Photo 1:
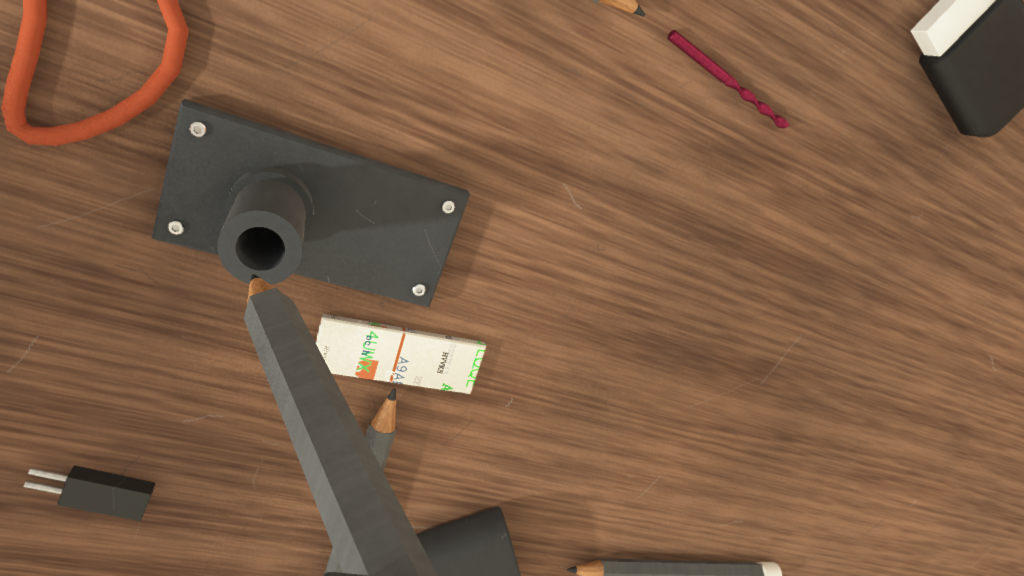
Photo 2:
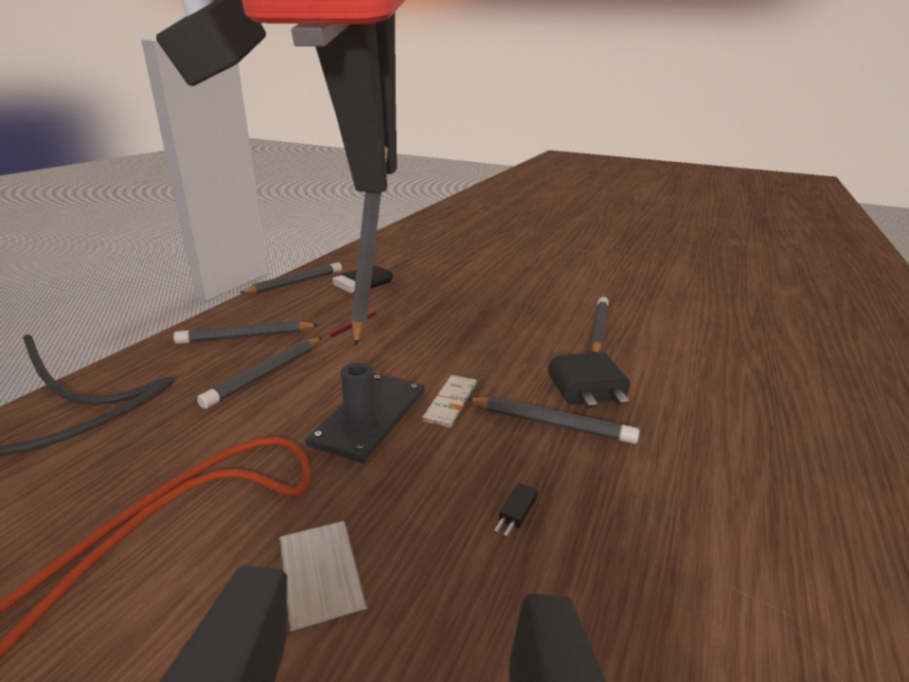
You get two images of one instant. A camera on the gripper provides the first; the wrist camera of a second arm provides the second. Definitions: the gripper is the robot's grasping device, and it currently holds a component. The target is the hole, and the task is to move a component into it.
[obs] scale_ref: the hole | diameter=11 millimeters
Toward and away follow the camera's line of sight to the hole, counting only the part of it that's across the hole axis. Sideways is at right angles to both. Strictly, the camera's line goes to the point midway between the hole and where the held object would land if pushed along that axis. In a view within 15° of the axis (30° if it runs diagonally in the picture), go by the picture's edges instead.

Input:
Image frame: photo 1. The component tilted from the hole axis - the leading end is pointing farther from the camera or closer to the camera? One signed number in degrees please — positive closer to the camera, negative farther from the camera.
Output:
1

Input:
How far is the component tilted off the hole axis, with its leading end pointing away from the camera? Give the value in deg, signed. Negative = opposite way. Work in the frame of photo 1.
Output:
-1
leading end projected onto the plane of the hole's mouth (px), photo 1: [260, 250]
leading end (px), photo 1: [253, 276]
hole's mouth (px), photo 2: [357, 370]
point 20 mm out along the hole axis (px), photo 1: [252, 281]
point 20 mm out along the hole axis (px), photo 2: [354, 340]
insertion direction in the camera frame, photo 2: [-0.02, 0.88, 0.47]

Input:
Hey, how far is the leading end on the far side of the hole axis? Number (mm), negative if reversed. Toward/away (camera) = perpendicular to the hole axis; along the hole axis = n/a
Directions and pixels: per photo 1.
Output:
0
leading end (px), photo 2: [355, 345]
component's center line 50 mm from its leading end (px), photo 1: [317, 416]
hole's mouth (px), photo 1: [260, 249]

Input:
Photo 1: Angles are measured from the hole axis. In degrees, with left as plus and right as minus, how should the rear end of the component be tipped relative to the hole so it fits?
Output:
+17°

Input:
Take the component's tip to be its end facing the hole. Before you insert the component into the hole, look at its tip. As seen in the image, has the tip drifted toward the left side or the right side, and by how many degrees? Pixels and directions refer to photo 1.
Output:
The left side, 17 degrees
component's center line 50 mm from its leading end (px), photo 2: [365, 258]
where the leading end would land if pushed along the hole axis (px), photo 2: [357, 370]
